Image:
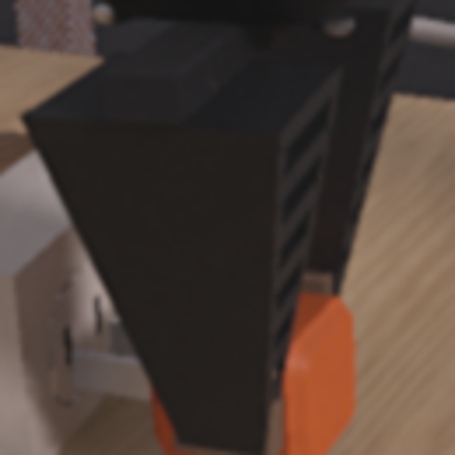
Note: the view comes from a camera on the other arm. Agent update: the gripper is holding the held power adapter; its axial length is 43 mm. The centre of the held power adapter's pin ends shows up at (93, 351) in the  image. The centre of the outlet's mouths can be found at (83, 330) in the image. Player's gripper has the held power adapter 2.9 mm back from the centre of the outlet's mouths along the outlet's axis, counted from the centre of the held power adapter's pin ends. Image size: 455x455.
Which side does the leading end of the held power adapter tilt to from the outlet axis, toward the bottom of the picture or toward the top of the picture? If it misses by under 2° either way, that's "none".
none
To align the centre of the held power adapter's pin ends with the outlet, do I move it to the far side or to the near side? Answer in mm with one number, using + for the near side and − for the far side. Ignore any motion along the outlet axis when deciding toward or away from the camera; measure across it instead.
-1.8
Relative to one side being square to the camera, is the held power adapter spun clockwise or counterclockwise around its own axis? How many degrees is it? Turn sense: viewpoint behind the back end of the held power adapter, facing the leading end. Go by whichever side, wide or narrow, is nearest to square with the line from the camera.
30° counterclockwise
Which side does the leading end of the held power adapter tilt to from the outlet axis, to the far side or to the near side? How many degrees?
8° to the far side
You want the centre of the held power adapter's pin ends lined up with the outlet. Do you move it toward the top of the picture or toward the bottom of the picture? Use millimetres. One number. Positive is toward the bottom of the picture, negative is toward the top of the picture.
-3.4
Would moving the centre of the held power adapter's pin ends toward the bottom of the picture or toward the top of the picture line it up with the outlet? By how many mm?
3.4 mm up
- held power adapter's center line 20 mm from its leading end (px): (198, 368)
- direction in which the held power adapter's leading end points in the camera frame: [-0.88, -0.16, 0.44]
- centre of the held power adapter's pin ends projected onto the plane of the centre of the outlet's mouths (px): (77, 349)
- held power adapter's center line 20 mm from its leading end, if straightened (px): (205, 367)
